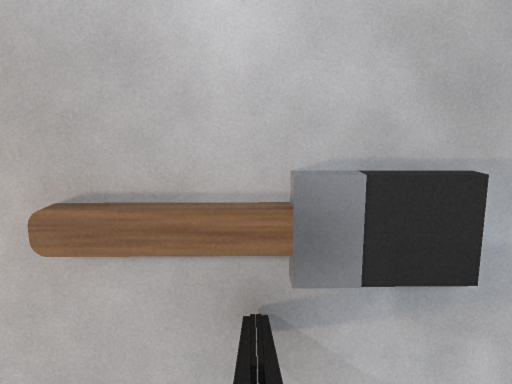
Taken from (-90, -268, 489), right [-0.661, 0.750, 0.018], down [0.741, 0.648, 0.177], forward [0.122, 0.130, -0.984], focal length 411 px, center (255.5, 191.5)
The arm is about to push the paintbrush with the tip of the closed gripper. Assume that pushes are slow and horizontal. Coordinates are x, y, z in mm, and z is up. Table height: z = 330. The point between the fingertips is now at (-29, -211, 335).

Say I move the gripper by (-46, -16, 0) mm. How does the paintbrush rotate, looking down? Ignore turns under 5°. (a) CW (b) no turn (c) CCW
b
